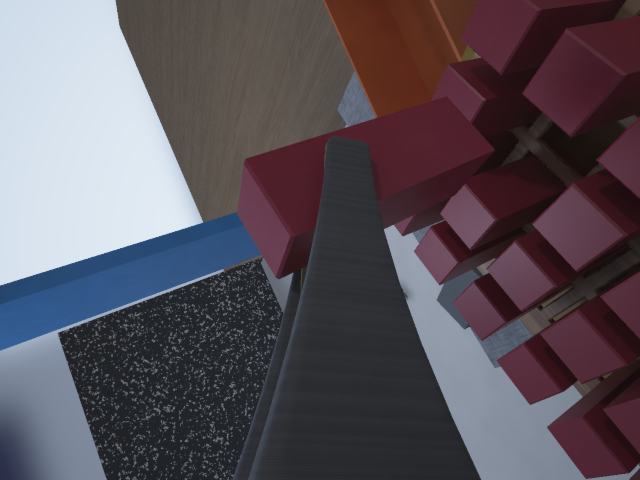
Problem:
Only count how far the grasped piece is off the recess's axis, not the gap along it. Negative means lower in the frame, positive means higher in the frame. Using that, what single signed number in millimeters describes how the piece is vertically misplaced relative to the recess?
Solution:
+8.1 mm
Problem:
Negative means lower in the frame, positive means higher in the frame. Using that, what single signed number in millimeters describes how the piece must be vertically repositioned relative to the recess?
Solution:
-8.1 mm
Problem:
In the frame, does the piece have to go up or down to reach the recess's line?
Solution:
It has to go down in the frame.
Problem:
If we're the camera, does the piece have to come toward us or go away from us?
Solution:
away from us
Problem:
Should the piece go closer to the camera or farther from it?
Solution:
Farther
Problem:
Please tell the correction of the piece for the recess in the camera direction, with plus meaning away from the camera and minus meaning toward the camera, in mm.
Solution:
+5.0 mm
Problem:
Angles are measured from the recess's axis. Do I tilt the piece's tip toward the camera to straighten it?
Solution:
Yes.
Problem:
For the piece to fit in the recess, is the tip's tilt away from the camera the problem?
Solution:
Yes
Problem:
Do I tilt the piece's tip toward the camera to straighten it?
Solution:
Yes.
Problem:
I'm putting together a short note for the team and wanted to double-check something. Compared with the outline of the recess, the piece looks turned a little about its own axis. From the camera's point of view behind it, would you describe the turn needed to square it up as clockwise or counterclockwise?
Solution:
Counterclockwise
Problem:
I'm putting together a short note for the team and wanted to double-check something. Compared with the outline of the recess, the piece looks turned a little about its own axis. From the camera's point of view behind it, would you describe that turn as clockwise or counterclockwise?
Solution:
Clockwise
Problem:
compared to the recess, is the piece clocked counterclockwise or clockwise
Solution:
clockwise
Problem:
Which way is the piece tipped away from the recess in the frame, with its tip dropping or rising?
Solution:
rising
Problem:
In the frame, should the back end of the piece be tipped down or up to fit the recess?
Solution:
up
